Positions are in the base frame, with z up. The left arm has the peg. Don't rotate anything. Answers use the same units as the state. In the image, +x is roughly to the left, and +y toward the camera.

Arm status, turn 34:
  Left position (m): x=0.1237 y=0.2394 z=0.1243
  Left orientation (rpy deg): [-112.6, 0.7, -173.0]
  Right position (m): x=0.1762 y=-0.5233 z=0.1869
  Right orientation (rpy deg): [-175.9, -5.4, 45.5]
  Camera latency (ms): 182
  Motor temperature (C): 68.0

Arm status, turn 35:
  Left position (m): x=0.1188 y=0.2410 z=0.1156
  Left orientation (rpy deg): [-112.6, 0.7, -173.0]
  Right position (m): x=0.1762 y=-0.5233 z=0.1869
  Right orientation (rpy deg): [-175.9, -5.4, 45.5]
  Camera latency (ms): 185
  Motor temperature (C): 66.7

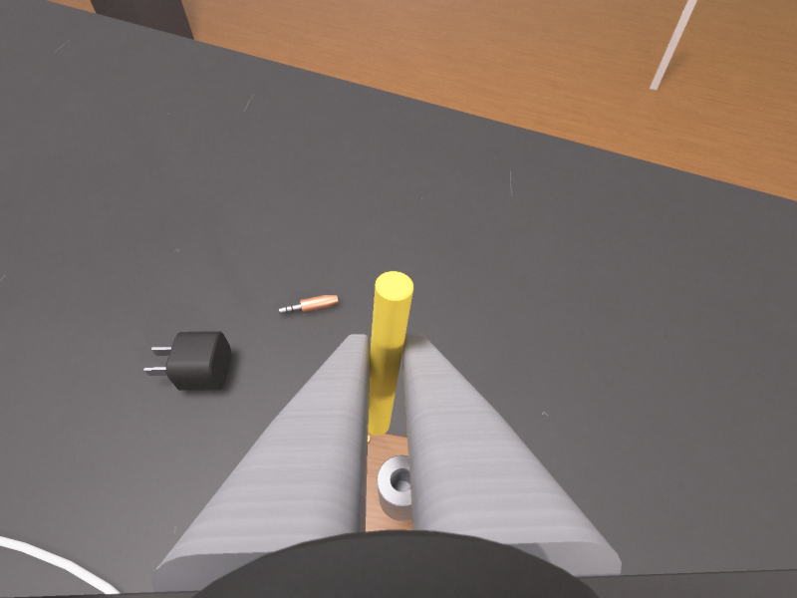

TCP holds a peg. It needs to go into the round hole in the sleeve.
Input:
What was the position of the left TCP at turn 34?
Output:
x=0.1237 y=0.2394 z=0.1243

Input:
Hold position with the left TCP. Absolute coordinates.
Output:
x=0.1188 y=0.2410 z=0.1156

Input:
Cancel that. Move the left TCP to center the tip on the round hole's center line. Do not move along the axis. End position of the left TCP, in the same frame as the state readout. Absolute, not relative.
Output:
x=0.1087 y=0.2492 z=0.1156
